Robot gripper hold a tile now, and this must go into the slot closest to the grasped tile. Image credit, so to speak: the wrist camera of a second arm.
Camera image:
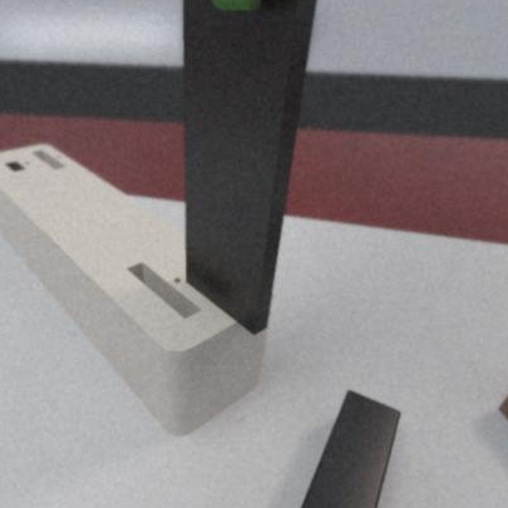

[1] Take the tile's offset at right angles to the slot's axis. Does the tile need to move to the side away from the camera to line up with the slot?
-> Yes
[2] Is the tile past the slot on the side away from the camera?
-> No
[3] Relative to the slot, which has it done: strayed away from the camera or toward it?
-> toward
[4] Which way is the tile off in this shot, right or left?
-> It's off to the right.
